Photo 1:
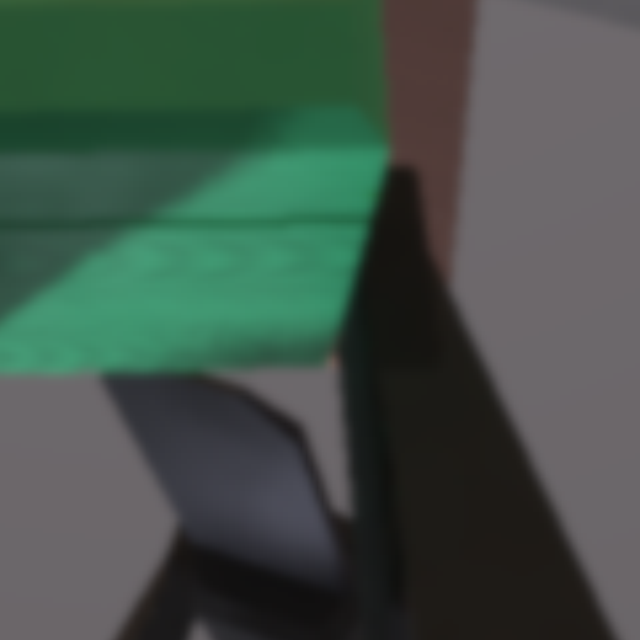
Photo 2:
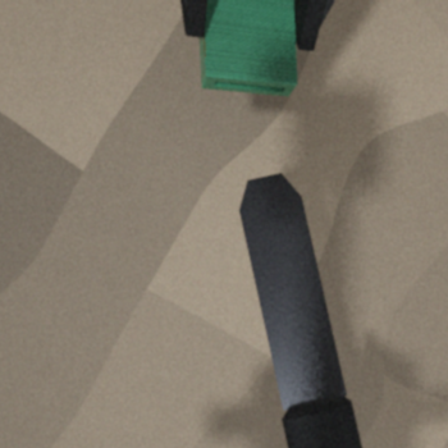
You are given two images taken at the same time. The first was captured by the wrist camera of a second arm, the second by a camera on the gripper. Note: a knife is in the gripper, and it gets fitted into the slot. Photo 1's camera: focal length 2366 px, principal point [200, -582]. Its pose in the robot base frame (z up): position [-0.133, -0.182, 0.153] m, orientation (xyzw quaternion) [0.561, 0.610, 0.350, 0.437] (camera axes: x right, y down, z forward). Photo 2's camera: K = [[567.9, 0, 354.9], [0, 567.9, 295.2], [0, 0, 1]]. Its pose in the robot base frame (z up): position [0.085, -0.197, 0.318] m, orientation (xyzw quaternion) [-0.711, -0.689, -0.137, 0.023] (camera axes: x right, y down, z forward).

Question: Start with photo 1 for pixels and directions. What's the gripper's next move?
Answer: Tilt the knife's rear end 9 degrees to the left and 5 degrees toward the top of the picture, pivoting on its leading end. Roll it 20 degrees clockwise, as seen from its rear end. Move the knife 3 mm to the left. Then guide it straight in.
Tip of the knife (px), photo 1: [187, 373]
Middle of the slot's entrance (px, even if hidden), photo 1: [151, 305]
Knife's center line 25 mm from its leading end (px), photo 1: [225, 455]
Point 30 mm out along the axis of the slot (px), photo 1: [151, 389]
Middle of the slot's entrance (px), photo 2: [249, 87]
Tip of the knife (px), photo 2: [264, 176]
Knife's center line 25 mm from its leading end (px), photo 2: [283, 262]
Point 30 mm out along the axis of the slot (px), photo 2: [255, 193]
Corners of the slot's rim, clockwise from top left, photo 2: [215, 81], [285, 88], [282, 92], [213, 86]
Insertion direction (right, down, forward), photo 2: [-0.06, -1.00, 0.03]
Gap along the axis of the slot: 25 mm
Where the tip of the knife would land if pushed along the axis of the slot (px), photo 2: [260, 88]
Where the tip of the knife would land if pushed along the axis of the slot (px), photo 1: [191, 300]
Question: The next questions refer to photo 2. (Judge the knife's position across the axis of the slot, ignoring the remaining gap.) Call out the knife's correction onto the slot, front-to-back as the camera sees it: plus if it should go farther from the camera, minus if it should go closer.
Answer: -1 mm
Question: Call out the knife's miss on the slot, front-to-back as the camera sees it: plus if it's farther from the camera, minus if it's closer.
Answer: +1 mm
